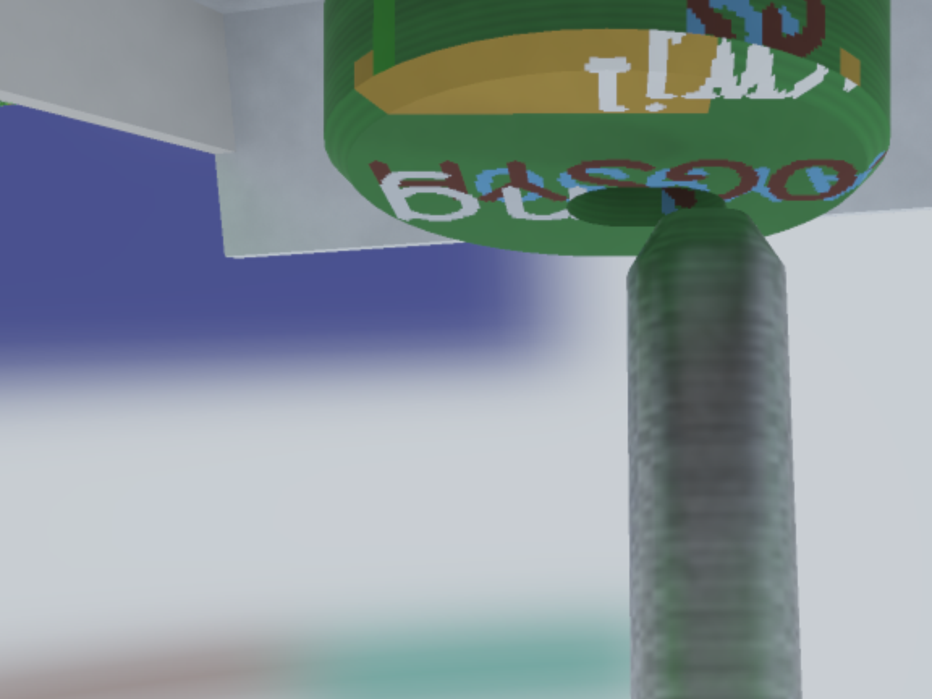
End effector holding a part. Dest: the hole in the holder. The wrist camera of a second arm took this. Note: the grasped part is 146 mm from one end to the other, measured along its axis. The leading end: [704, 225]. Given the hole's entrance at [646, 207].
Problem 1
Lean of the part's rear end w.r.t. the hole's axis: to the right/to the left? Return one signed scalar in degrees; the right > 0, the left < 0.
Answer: +1
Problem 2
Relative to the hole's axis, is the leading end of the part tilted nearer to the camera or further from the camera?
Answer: further
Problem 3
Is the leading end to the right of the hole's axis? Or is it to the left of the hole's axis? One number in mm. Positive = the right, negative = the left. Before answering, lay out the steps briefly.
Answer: Leading end at [704, 225], hole at [646, 207]
Gap along the axis ≈ 5.3 mm
Pushed straight in, it lands at [704, 153]
Its miss has a component of 58.4 px to the right
Scale that way ≈ 12.82 px/mm
Offset = 58.4 / 12.82 = 4.6 mm
So: +4.6
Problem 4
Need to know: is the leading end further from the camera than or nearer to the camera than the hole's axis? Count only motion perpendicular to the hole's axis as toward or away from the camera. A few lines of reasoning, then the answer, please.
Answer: Leading end at [704, 225], hole at [646, 207]
Gap along the axis ≈ 5.3 mm
Pushed straight in, it lands at [704, 153]
Its miss has a component of 52.8 px nearer to the camera
Scale that way ≈ 4.49 px/mm
Offset = 52.8 / 4.49 = 11.8 mm
So: nearer
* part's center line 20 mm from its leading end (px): [711, 489]
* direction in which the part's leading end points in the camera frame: [0.00, -0.98, 0.20]
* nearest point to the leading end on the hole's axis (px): [646, 270]
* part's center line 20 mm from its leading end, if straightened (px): [705, 498]
